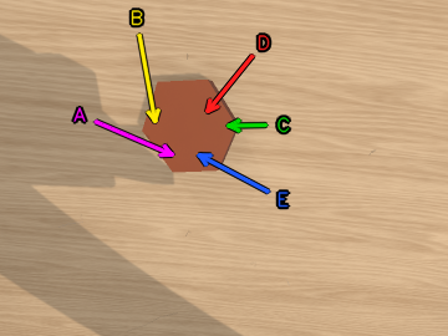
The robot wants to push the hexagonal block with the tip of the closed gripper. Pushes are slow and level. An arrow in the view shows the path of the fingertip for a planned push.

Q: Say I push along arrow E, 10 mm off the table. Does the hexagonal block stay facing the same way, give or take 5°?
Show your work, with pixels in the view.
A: The push goes from (267, 191) to (199, 155).
In the view, it goes mostly left.
The center of mass is at (192, 127).
The push's line passes below the center of mass.
Pushing left, below the center of mass, turns it clockwise.
Answer: No.
